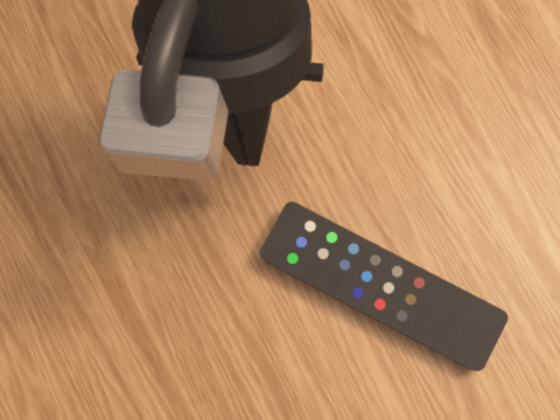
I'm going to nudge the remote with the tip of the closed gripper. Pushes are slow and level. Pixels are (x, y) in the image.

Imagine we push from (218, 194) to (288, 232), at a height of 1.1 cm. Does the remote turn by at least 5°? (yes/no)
no

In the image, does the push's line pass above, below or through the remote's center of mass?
Through it

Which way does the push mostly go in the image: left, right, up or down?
right
